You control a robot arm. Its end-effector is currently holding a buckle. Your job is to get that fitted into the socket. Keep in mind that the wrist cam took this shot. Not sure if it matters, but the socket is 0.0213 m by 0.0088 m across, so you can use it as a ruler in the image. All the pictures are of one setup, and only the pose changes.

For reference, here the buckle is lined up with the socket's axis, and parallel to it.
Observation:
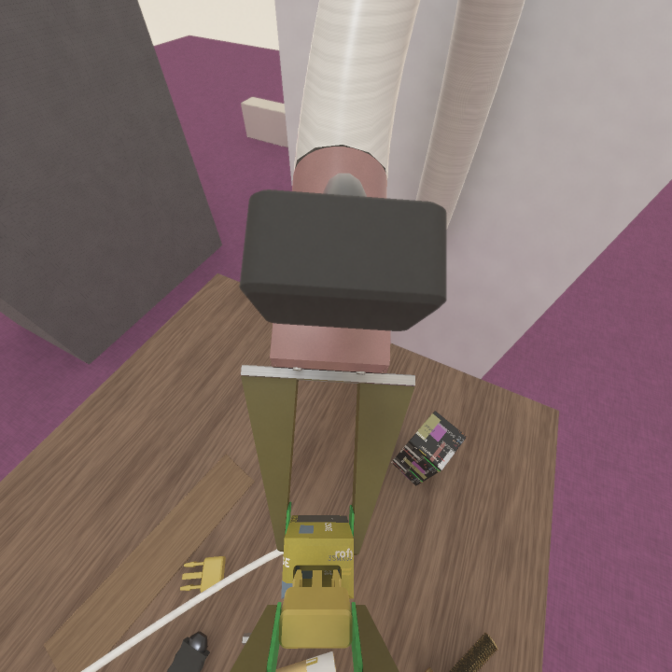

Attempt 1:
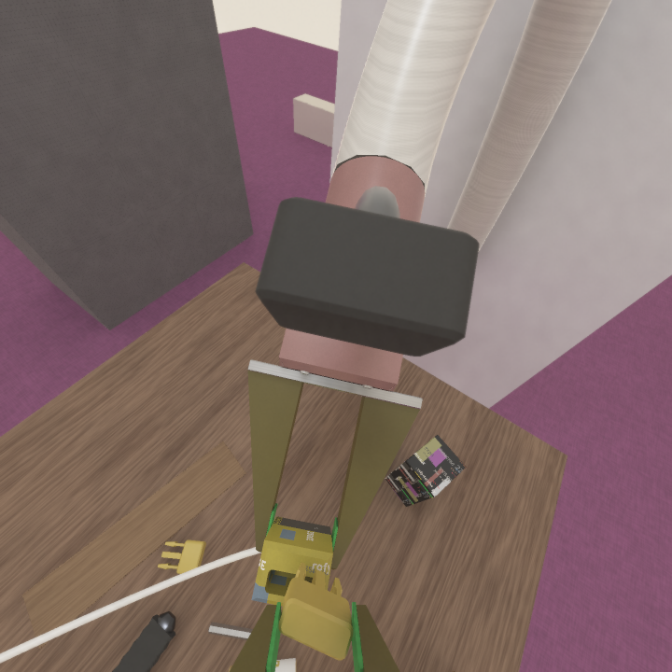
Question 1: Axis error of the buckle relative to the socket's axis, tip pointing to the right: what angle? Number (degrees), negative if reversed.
0

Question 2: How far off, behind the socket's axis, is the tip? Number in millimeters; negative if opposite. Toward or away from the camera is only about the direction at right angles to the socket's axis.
-3.9

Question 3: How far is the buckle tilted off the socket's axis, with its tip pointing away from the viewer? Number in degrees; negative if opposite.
0

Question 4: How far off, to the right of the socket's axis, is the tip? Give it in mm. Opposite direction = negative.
11.2
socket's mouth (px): (290, 585)
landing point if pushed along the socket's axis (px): (317, 577)

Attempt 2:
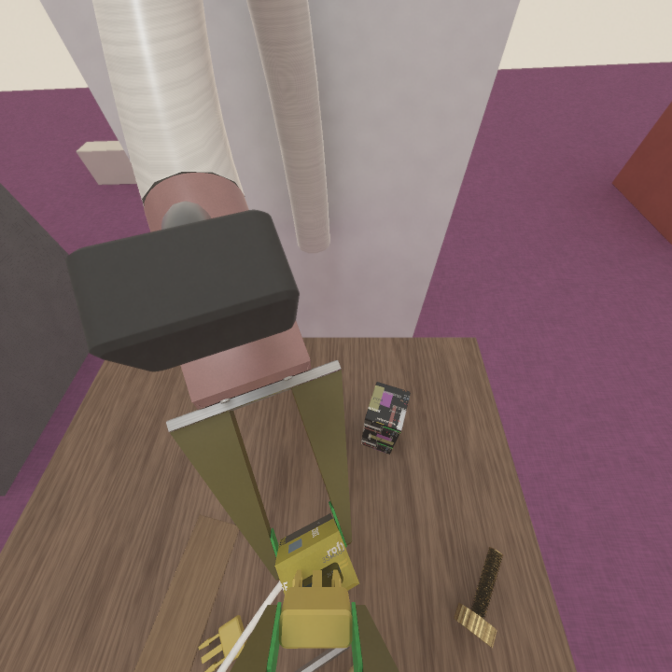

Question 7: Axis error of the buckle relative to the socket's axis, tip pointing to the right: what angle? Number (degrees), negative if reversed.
4

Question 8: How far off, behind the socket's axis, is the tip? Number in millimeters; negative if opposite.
-3.2

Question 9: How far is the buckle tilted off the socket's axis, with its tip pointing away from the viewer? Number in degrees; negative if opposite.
-2

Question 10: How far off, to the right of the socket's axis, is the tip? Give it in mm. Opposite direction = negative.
-0.7
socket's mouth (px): (319, 583)
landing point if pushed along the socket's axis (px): (316, 575)

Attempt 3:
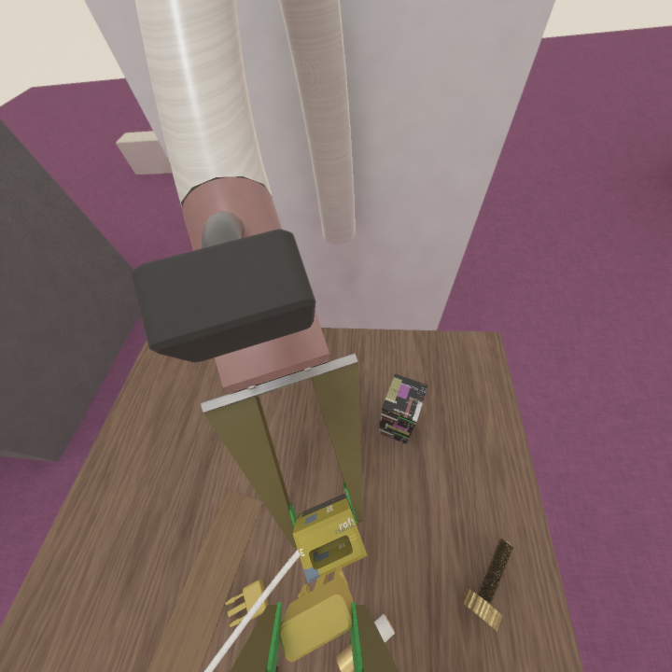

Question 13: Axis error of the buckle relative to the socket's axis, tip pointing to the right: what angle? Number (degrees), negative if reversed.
7

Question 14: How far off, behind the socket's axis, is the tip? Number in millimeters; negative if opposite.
5.0

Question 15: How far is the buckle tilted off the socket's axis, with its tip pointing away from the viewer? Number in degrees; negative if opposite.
4

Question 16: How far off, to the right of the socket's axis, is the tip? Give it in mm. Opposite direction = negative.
-3.4
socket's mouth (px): (331, 552)
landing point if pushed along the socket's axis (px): (324, 564)

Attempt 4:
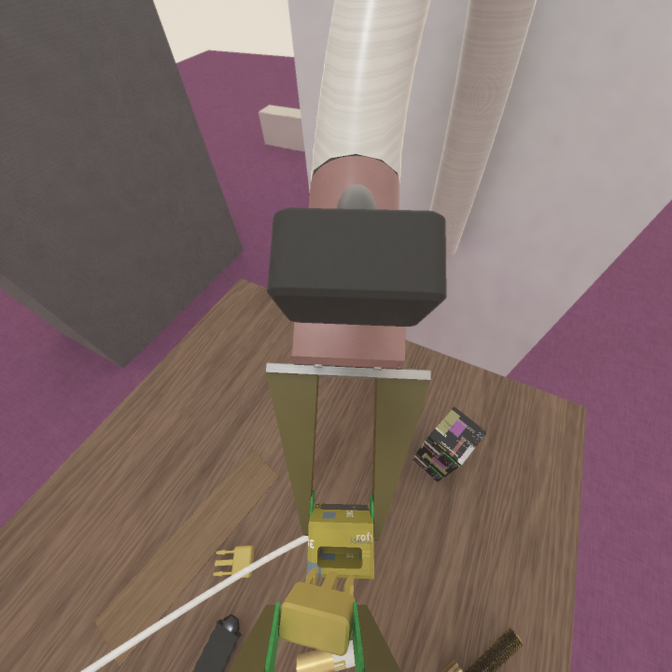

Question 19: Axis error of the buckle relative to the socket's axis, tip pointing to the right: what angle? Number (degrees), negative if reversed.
10

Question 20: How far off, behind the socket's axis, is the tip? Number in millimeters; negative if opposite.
4.4

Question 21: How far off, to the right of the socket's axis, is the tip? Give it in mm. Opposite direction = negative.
-2.7
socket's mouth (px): (339, 557)
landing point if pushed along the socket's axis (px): (333, 567)

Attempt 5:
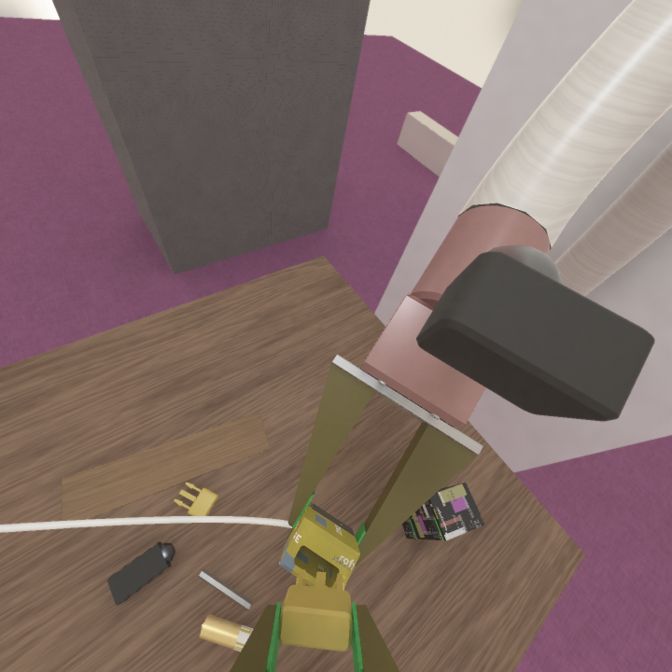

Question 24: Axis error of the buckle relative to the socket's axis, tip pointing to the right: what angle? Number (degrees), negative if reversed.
3

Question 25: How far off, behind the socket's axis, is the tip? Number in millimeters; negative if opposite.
1.2

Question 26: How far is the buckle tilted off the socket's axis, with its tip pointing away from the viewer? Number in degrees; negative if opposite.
1

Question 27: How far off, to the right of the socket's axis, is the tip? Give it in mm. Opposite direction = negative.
2.0
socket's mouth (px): (316, 566)
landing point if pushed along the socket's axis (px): (320, 569)

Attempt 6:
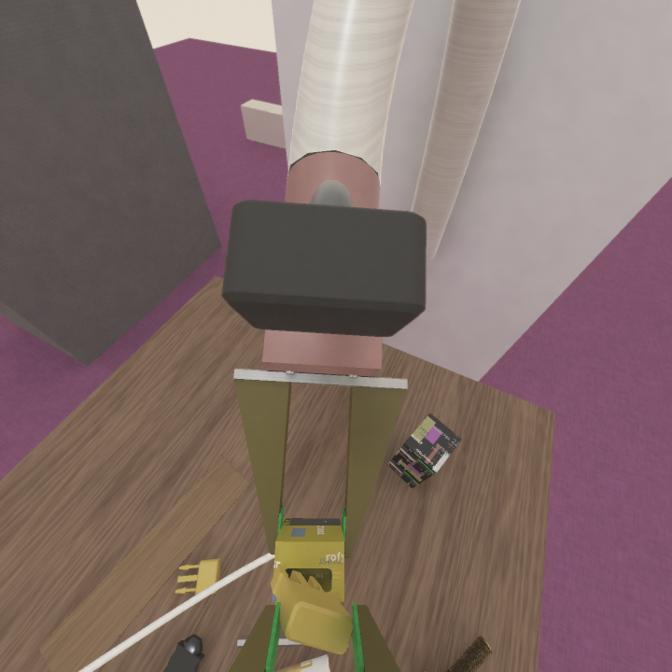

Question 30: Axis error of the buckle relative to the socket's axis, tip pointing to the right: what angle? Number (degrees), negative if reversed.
-22

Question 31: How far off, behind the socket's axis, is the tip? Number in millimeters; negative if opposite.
-1.4

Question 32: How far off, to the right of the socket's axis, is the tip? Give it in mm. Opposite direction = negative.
-6.5
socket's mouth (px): (307, 580)
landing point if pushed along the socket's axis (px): (293, 574)

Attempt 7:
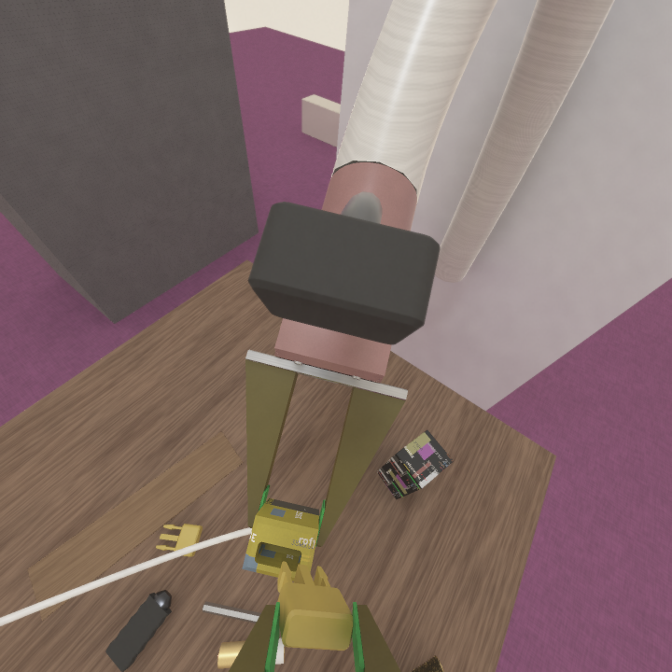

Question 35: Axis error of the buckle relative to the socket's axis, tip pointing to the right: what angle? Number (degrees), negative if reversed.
-16

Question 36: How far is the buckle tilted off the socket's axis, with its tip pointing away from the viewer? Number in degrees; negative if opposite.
-2

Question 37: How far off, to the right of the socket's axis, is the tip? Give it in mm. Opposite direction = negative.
11.2
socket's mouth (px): (278, 556)
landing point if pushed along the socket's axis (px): (301, 561)
